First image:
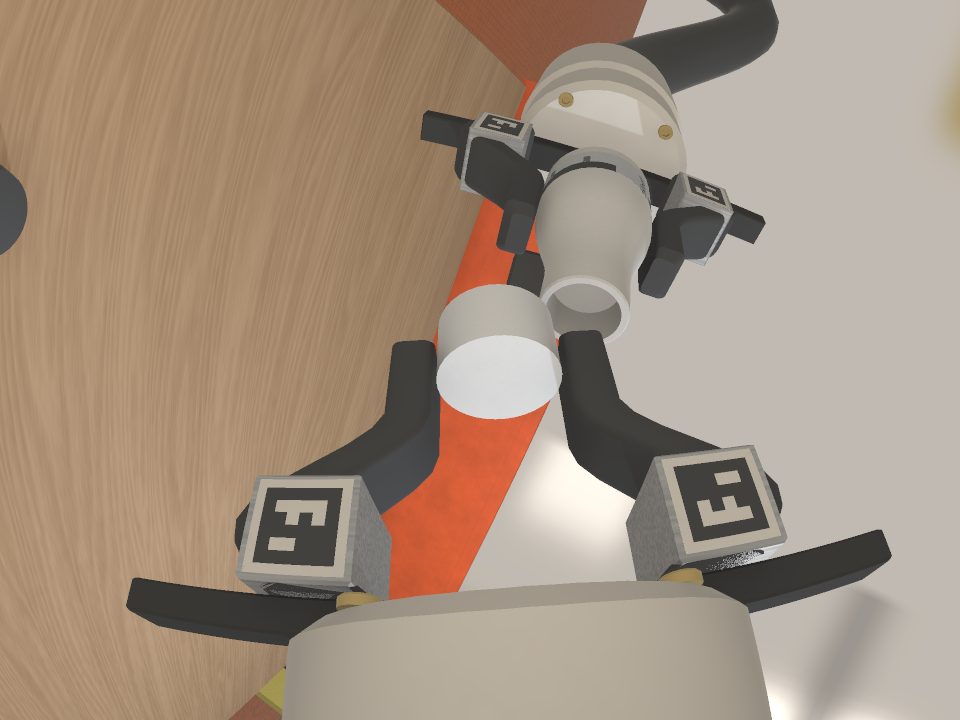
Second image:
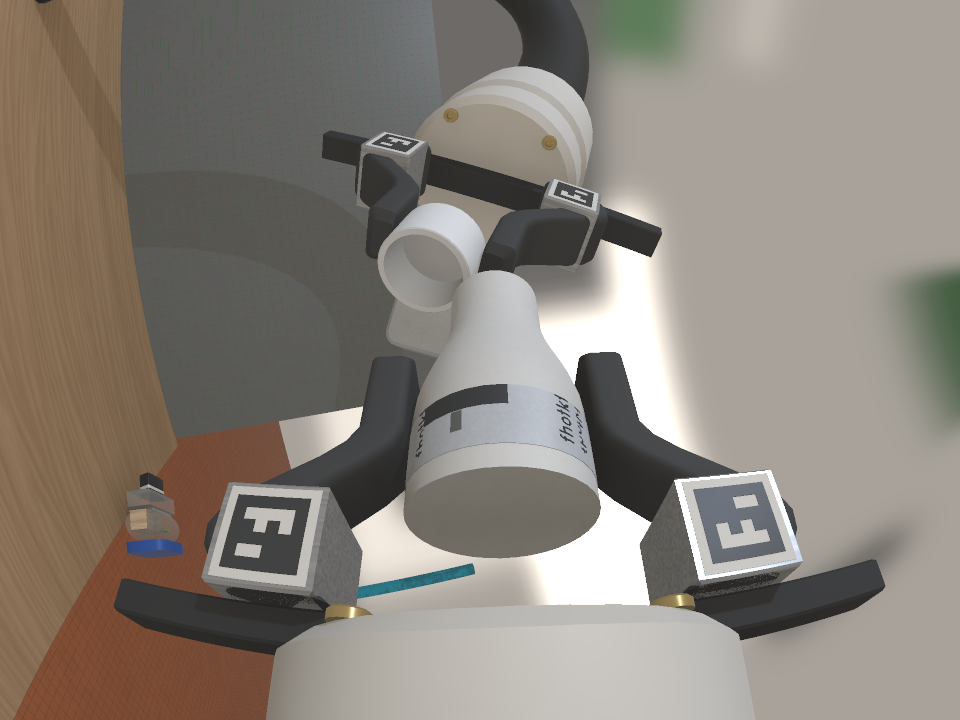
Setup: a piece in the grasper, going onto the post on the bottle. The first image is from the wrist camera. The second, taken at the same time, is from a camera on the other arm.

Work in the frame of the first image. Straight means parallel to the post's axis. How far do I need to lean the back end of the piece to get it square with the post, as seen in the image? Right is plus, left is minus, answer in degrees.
-15°
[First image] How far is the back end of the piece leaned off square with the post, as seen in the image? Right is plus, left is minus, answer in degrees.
15°
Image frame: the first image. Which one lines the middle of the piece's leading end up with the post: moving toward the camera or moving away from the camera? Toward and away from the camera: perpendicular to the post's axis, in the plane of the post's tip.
toward
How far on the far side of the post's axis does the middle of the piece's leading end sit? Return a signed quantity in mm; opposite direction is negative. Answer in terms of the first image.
+4.0
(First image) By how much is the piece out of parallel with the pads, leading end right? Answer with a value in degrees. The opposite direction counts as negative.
0
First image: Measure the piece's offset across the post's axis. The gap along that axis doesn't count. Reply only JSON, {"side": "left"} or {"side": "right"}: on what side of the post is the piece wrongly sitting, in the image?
{"side": "left"}
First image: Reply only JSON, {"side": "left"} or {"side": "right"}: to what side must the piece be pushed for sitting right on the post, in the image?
{"side": "right"}
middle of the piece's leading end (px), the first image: (495, 328)
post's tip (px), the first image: (583, 314)
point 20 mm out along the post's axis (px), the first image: (573, 383)
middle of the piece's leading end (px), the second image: (422, 272)
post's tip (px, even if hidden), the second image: (494, 304)
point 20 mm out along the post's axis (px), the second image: (492, 259)
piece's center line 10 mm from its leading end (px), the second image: (435, 253)
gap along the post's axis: 6.2 mm
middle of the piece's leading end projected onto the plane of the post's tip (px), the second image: (420, 287)
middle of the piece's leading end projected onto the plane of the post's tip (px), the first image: (501, 309)
